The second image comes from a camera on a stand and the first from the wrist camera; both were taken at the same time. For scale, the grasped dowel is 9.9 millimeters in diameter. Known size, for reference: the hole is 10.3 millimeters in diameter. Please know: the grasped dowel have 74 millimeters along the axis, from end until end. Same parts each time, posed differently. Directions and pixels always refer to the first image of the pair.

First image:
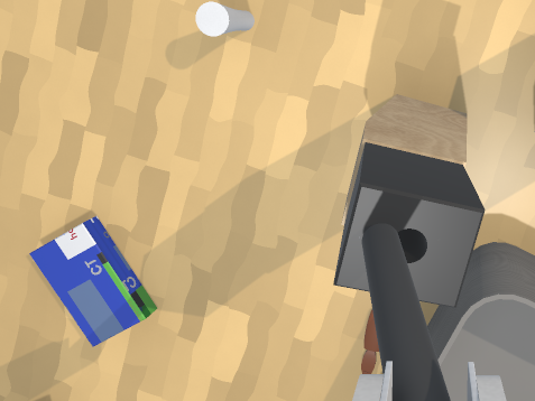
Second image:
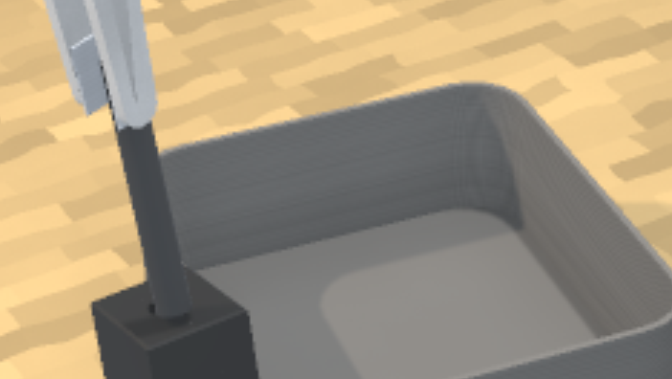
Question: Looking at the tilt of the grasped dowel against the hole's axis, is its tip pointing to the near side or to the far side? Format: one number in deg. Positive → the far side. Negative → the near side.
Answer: -2
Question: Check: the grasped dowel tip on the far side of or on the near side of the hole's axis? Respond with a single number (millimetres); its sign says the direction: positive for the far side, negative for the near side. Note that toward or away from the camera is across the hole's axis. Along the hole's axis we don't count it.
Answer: -3.6
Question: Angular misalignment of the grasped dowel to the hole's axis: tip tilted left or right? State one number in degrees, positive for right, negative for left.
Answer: -7
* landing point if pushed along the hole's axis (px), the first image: [380, 235]
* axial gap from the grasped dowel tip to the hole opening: 1.6 mm

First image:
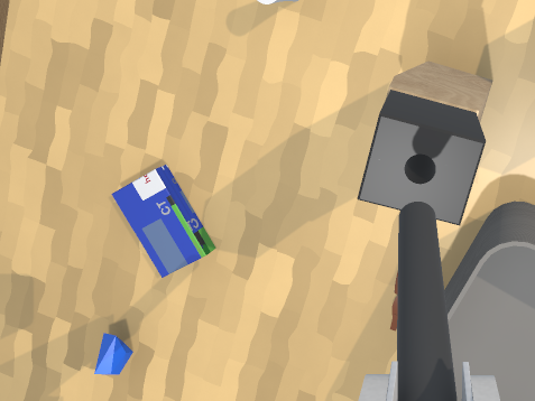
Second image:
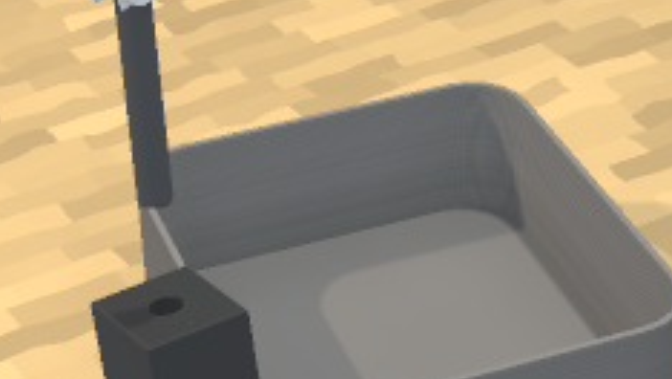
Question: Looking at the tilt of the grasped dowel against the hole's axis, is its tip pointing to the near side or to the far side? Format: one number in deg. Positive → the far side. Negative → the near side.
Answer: -7
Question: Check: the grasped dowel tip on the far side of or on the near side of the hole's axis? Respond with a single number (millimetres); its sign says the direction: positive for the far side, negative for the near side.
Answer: 2.7
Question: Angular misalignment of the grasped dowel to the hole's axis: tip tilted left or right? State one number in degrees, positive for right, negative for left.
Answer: -4
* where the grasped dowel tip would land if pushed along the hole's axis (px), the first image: [420, 176]
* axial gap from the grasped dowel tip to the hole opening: 29.9 mm

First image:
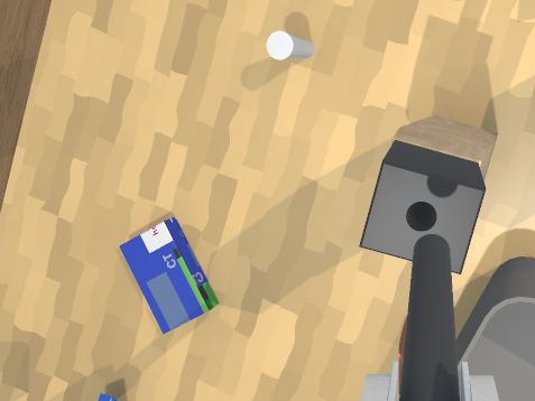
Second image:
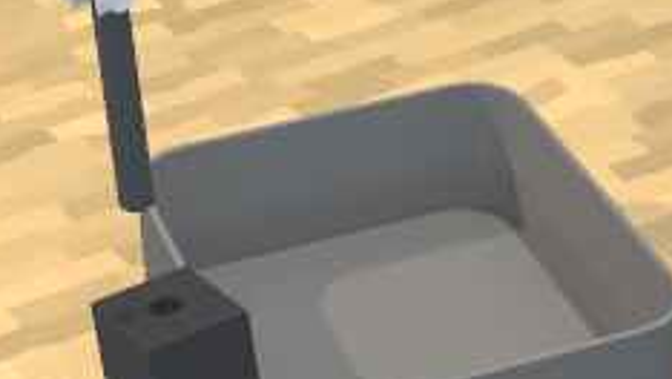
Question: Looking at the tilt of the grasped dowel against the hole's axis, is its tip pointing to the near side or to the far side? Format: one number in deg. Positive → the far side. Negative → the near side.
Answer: -4
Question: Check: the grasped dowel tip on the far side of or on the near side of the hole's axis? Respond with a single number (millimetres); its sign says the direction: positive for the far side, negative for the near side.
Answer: -0.8
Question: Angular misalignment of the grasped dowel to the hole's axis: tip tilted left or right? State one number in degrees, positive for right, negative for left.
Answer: -2
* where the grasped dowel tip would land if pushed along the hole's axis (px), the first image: [434, 215]
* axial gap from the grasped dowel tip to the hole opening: 29.5 mm

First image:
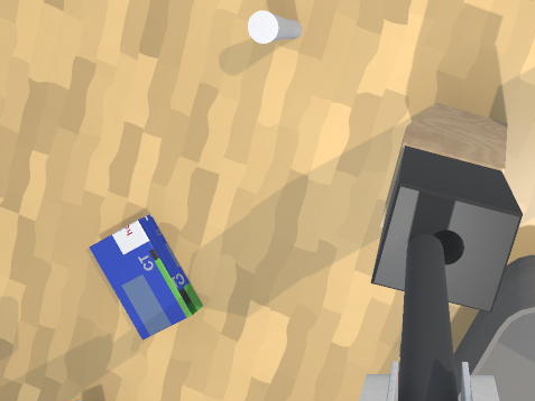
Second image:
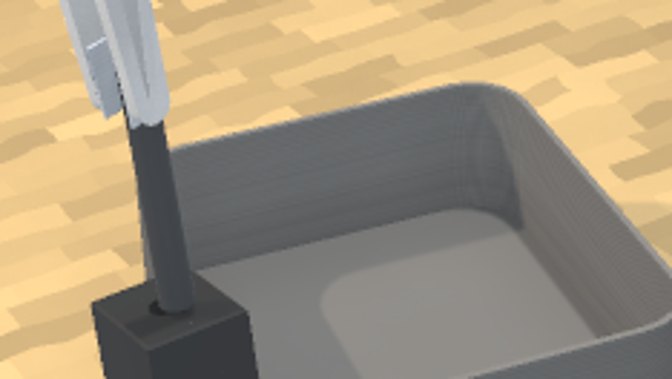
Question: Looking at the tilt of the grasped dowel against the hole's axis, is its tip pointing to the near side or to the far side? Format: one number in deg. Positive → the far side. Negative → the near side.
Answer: 0
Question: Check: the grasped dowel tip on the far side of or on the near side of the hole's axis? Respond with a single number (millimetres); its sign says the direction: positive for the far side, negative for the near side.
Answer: -0.5
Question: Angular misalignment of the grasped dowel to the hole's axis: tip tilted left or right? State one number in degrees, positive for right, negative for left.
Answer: -1
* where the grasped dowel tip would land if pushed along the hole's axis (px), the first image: [425, 246]
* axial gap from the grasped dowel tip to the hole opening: 1.6 mm

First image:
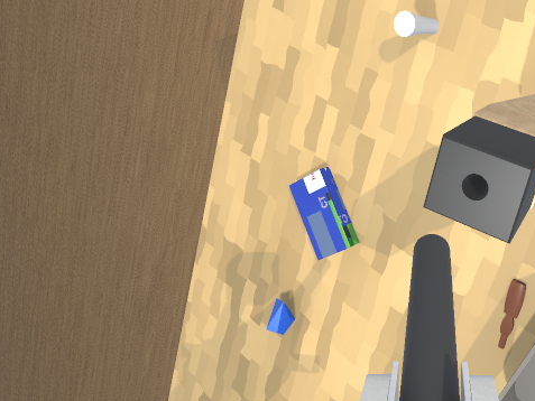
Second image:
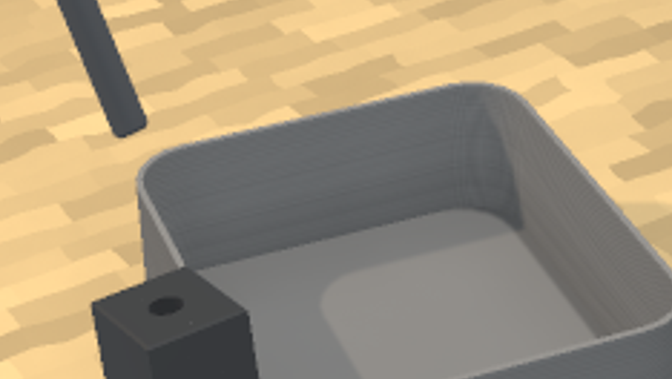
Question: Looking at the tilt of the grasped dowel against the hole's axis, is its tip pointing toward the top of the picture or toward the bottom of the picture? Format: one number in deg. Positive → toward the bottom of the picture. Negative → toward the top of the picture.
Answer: 0
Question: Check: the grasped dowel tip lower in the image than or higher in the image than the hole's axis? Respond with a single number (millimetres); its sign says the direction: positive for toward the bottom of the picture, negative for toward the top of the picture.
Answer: 1.5
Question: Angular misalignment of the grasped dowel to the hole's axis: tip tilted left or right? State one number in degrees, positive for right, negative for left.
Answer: -21
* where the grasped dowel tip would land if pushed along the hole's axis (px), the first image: [483, 192]
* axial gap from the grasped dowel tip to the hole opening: 50.9 mm

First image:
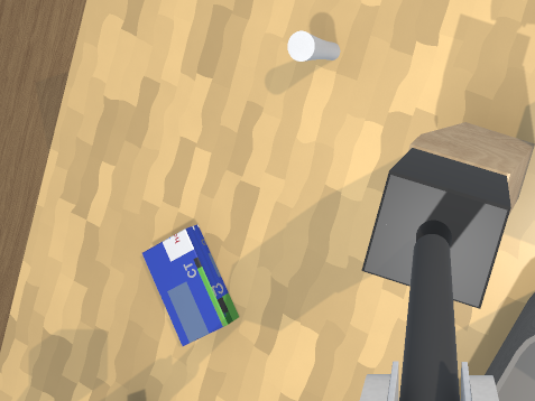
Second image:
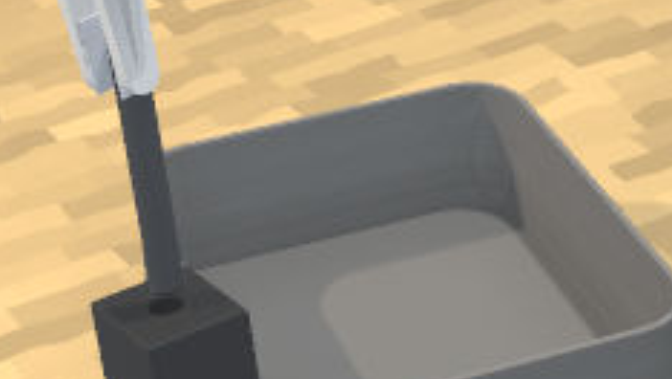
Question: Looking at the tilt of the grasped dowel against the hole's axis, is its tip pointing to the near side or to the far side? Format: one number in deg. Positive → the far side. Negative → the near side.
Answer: -3
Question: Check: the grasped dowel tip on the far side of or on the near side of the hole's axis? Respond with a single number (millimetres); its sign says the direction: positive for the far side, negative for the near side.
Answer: 1.8
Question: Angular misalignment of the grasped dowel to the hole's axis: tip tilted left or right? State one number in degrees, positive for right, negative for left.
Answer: -8
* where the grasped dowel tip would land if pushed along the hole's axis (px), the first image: [433, 244]
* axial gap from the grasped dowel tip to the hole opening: 3.9 mm
